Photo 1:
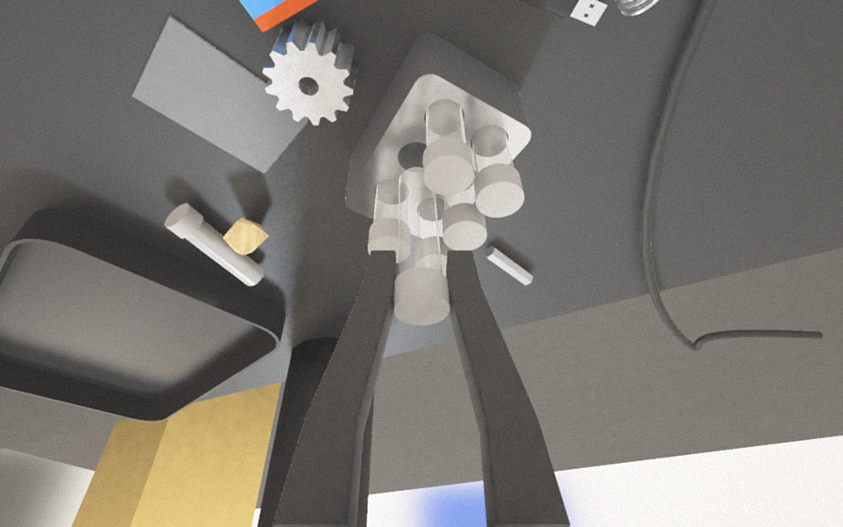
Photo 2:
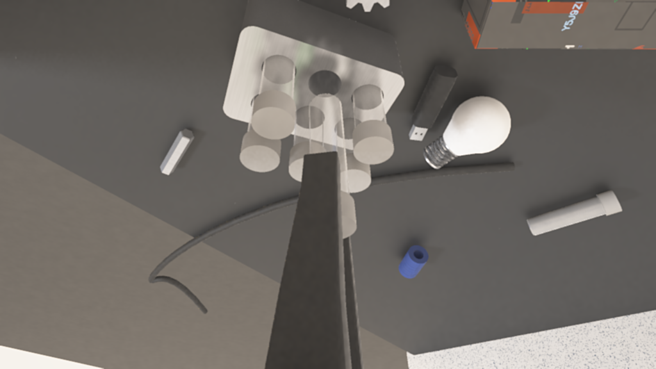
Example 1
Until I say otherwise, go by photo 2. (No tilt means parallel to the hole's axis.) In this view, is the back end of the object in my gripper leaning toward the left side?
No
